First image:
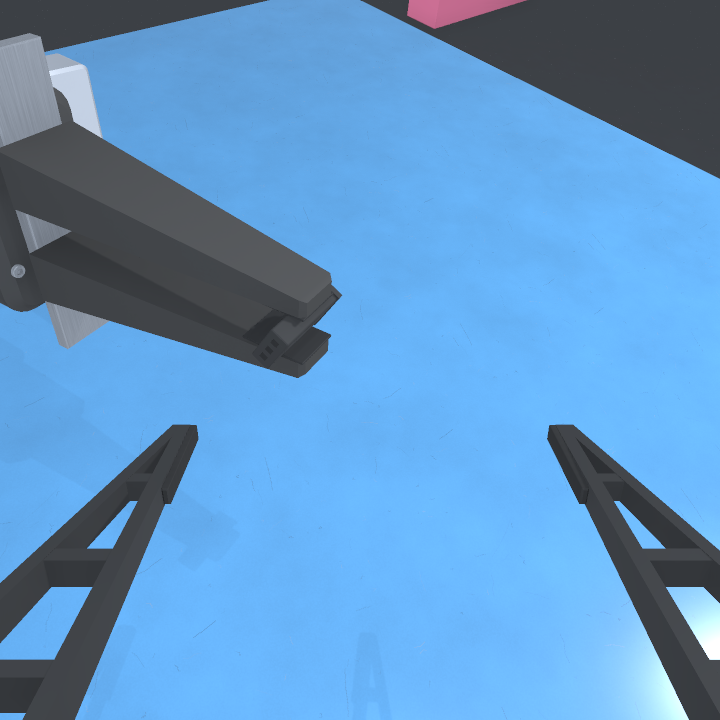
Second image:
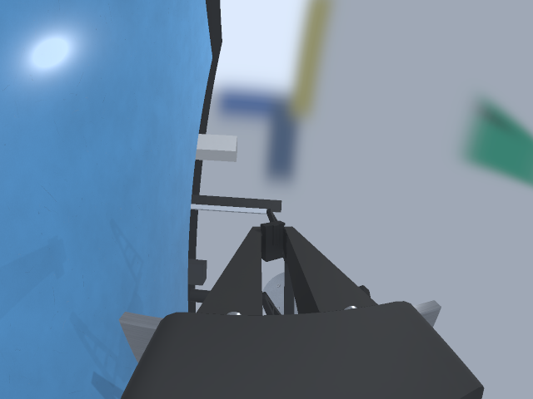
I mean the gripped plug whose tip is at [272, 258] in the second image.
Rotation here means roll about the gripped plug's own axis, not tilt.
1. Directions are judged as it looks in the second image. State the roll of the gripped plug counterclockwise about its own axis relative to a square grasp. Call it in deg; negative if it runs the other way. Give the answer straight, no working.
29.7
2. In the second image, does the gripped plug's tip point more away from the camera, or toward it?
Away
